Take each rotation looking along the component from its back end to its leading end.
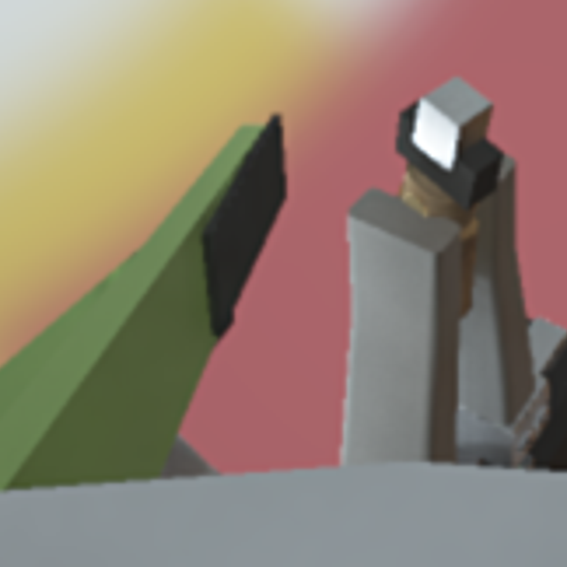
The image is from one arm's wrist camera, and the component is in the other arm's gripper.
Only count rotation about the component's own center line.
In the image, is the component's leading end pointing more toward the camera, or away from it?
Toward
